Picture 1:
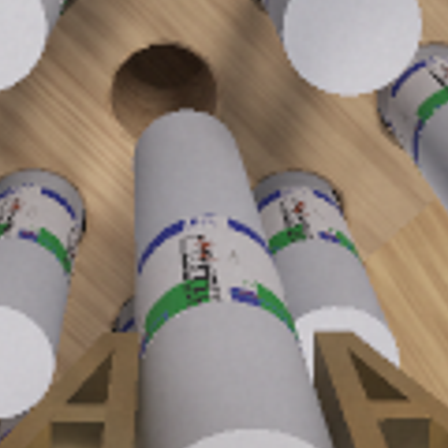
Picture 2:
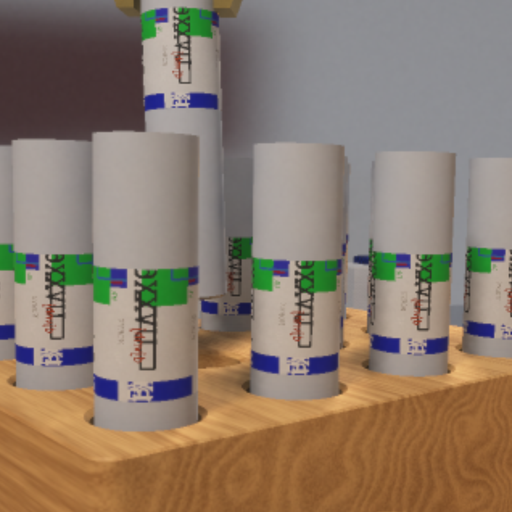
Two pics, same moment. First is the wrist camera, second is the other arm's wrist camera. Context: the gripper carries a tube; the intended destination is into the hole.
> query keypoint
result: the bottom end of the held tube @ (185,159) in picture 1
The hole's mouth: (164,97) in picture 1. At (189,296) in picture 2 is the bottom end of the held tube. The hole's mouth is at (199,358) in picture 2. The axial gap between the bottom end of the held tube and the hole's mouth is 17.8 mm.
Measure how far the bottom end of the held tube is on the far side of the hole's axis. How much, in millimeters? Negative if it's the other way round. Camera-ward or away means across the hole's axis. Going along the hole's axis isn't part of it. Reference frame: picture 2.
+9.6
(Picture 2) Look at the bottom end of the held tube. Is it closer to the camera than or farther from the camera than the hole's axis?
farther
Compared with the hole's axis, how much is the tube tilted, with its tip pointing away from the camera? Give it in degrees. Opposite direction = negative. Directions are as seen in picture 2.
-1
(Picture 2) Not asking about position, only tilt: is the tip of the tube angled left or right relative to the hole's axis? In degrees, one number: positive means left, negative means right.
-2
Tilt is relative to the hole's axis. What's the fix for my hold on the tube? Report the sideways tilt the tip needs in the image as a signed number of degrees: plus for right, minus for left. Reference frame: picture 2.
-2°
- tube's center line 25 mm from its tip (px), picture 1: (193,204)
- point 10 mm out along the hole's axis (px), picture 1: (163,110)
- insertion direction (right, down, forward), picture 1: [0.00, -0.24, 0.97]
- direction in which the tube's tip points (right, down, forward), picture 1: [-0.04, -0.24, 0.97]
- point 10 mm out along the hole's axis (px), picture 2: (199,326)
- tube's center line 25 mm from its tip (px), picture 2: (187,217)
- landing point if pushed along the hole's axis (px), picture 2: (189,352)
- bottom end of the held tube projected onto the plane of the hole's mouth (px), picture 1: (184,133)
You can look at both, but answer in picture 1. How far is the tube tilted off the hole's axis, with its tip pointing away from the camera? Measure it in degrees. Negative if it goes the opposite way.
0
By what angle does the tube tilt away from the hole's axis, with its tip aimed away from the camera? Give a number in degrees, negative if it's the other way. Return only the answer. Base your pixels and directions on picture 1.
0
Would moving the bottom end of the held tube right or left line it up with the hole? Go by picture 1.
left
